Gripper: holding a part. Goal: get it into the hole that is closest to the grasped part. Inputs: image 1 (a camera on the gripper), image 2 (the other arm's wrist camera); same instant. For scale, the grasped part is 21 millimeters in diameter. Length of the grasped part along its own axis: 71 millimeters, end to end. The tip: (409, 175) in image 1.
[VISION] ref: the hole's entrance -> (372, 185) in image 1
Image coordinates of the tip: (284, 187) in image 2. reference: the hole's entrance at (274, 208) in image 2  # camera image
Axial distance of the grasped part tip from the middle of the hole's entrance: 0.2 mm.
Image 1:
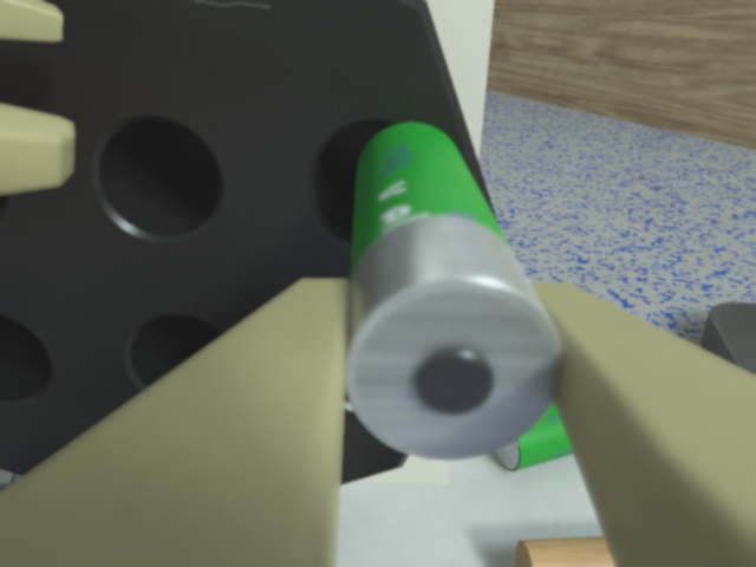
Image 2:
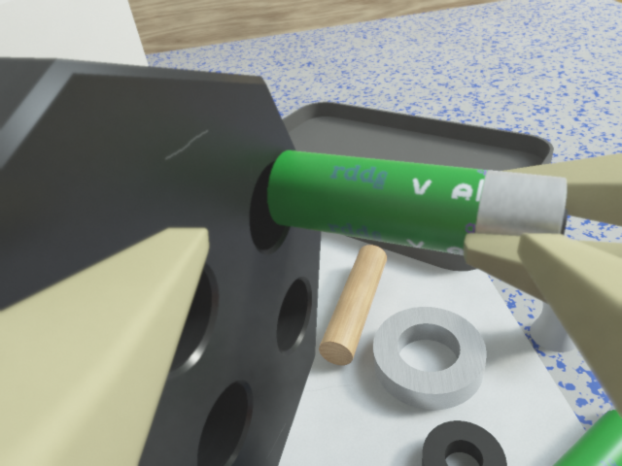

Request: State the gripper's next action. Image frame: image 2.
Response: Move the part 6.0 mm toward the bottom of the picture and 4.5 mm to the near side. Then guide it straight in.
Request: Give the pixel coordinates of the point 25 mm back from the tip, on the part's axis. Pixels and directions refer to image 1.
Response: (418, 218)
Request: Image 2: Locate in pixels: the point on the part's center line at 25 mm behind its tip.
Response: (369, 199)
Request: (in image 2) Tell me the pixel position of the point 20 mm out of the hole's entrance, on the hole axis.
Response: (342, 218)
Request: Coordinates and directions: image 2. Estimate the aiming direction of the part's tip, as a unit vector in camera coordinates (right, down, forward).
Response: [-0.91, -0.15, 0.39]
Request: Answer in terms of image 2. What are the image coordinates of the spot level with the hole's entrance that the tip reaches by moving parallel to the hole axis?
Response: (284, 187)
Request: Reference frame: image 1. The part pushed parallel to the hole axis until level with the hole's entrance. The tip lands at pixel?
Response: (409, 175)
